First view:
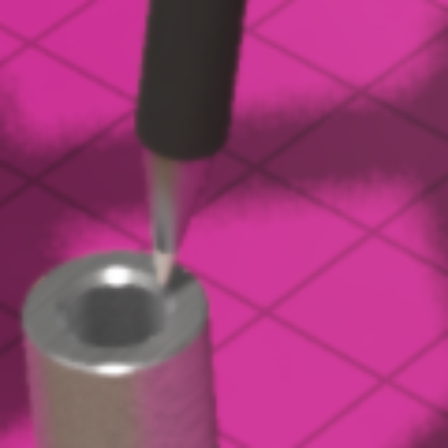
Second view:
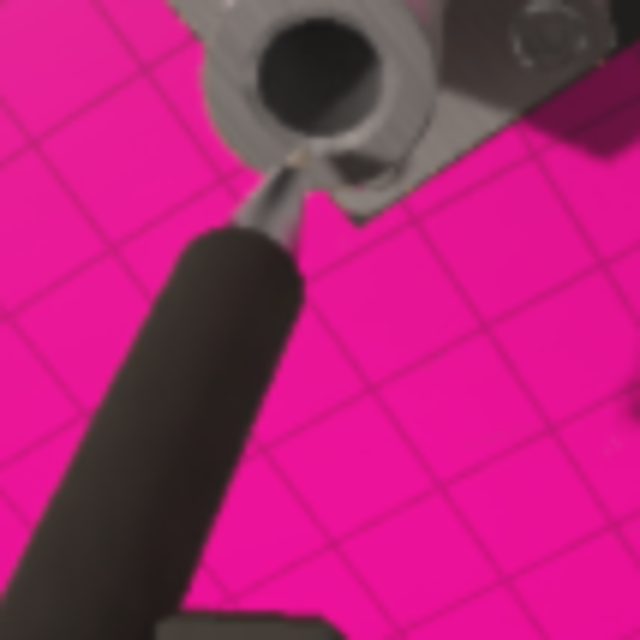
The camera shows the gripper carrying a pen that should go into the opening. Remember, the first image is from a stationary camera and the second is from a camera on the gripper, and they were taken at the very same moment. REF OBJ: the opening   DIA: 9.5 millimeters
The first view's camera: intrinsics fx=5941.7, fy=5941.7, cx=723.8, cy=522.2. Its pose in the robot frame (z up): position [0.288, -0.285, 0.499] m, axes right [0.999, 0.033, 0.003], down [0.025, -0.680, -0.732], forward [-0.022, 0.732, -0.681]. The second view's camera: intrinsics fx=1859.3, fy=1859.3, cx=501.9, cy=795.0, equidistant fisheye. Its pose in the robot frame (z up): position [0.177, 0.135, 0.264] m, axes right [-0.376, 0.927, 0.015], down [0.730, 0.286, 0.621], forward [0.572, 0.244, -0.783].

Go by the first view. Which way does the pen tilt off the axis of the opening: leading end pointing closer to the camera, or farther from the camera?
farther

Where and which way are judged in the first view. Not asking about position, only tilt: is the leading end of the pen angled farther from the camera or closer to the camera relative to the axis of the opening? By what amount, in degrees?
6° farther

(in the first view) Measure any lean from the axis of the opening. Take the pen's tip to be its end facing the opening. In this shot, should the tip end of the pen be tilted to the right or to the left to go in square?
It should be tilted to the right.

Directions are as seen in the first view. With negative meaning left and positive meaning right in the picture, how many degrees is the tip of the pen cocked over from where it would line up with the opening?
-8°
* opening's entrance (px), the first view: (115, 308)
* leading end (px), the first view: (162, 281)
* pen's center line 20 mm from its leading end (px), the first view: (181, 131)
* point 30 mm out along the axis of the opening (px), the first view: (93, 59)
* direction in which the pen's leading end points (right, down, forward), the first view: [-0.16, 0.66, 0.73]
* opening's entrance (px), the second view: (319, 82)
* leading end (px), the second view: (304, 150)
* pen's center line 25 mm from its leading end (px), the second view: (222, 321)
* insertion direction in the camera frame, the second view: [-0.01, -0.62, 0.78]
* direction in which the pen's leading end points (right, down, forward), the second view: [0.12, -0.70, 0.70]
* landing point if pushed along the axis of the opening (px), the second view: (307, 138)
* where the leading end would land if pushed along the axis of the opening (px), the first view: (164, 304)
